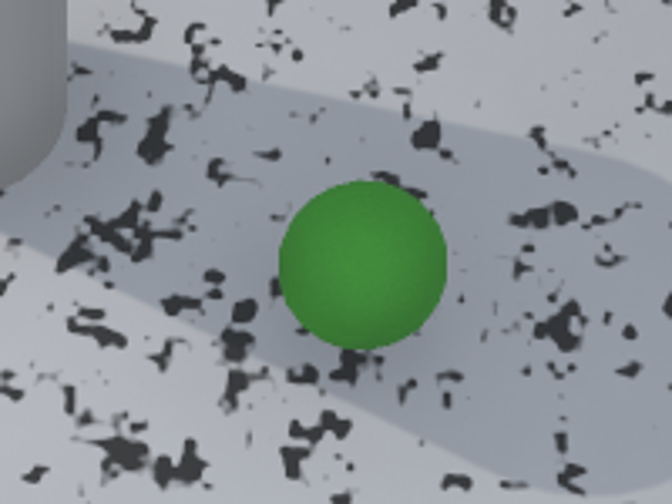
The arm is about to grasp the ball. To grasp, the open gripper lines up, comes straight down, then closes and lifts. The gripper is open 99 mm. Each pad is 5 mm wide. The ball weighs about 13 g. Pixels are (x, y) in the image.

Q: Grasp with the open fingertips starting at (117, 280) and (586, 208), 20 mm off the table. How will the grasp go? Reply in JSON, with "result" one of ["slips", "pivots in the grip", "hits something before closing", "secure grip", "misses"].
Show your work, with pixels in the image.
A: Way in: clear.
The fingers overlap it by 15 mm from their tips.
Width at the pads: 33 mm
Once gripped, the pads press on it about 15° from head-on.
Weight: about 13 g
Center of mass: (362, 266), 4 mm horizontally from the middle of where it's gripped
The pads can hold that.
Answer: {"result": "secure grip"}
